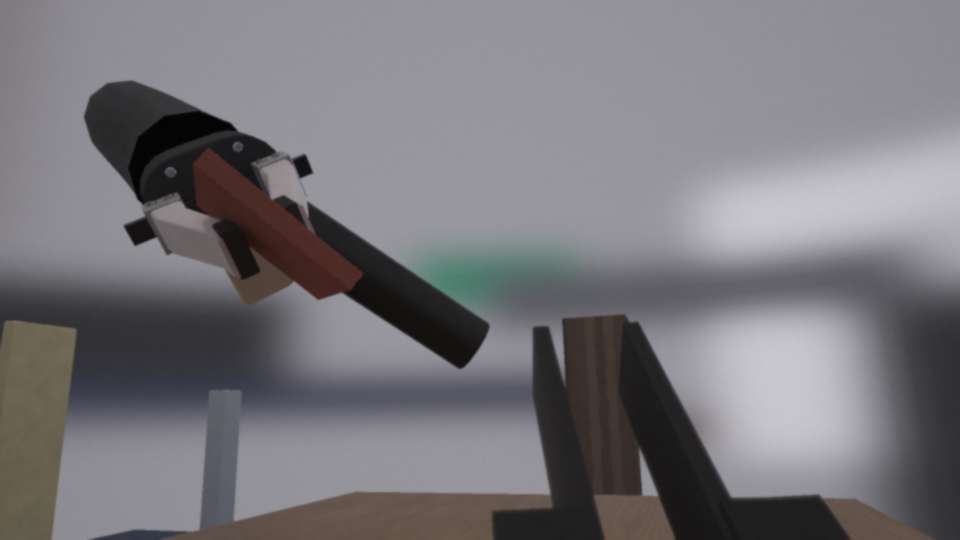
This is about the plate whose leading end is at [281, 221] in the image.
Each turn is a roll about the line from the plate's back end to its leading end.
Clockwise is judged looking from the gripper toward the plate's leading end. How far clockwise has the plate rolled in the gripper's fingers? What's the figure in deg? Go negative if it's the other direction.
25

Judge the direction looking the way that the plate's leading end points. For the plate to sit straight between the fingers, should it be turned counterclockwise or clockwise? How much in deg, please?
25° counterclockwise
